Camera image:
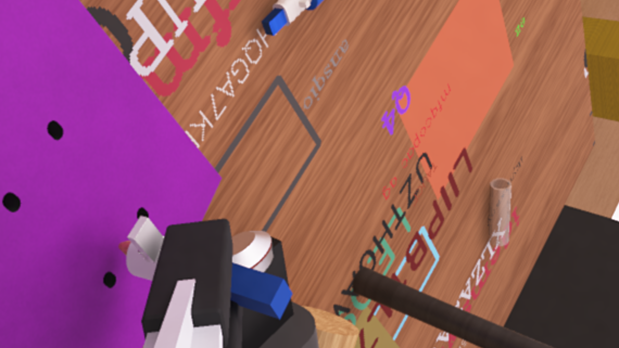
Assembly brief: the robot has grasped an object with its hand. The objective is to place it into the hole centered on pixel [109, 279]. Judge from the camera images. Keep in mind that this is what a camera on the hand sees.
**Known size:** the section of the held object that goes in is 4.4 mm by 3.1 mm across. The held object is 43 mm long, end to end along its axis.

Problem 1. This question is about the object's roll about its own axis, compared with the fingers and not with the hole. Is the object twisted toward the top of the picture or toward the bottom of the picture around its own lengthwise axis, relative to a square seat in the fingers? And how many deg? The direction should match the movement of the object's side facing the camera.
32° down
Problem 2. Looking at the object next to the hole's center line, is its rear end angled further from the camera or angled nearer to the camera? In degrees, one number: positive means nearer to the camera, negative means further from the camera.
-2
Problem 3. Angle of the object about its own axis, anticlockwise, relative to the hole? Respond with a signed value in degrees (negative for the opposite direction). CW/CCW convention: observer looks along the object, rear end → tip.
-4
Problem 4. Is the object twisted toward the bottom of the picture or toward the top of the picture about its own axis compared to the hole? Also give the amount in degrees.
4° up
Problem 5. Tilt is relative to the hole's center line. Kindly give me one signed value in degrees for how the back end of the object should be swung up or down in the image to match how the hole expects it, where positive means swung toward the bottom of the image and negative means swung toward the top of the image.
-5°
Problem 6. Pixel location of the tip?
(121, 246)
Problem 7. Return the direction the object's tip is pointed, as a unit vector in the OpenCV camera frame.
[-0.83, -0.20, 0.52]
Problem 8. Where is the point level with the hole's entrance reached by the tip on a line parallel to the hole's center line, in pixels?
(114, 244)
